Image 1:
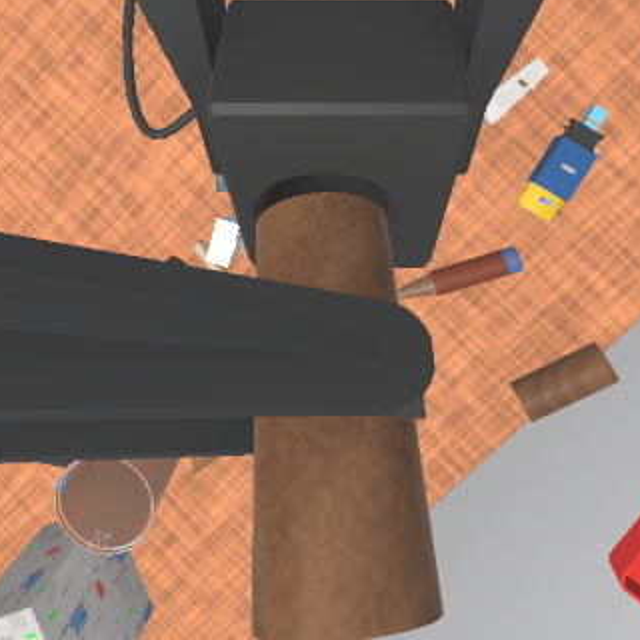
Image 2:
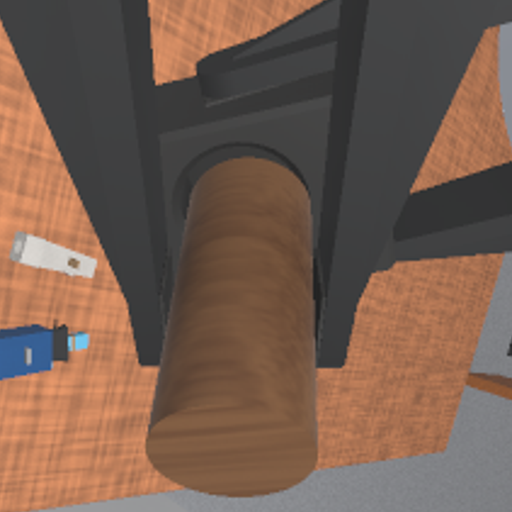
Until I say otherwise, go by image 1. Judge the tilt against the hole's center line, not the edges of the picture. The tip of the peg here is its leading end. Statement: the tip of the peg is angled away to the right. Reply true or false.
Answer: false
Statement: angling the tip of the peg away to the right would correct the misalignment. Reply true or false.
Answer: true
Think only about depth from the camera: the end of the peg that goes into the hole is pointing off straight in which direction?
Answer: Toward the camera
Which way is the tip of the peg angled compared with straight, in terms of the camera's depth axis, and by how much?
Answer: Toward the camera, 4°
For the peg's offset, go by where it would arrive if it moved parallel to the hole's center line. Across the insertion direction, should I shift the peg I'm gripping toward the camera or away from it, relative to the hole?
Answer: I should shift it away from the camera.
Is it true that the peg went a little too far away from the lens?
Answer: No
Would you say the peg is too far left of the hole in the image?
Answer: Yes
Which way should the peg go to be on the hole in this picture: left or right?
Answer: right
